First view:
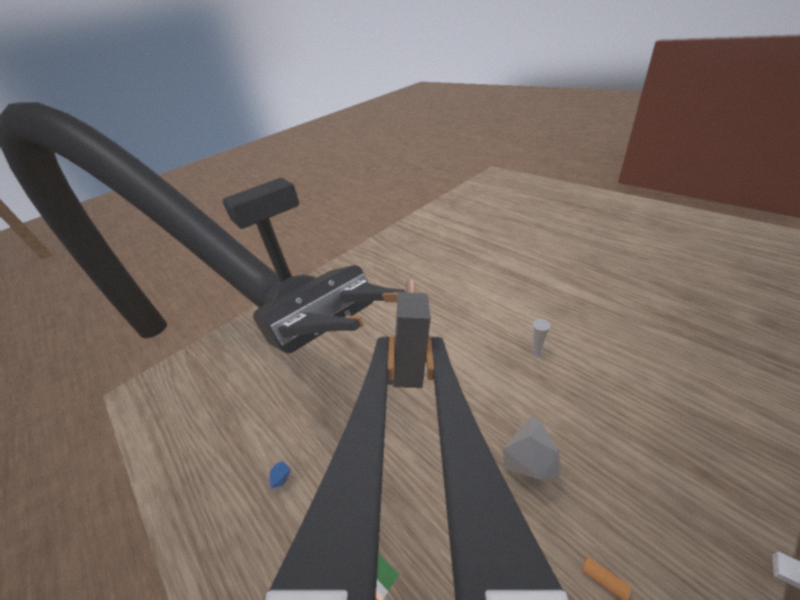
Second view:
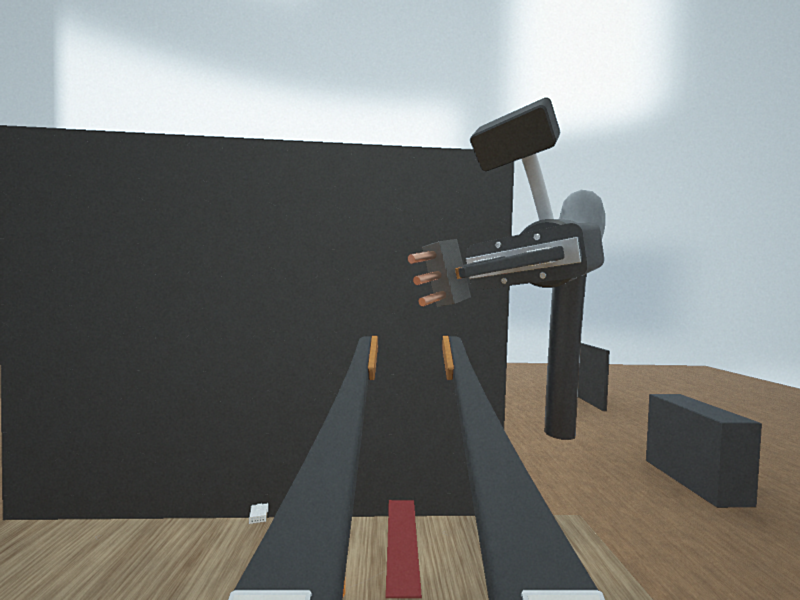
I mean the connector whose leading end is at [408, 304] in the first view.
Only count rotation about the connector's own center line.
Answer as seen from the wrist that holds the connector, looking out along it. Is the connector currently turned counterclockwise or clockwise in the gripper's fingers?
clockwise
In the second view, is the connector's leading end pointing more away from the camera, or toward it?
toward
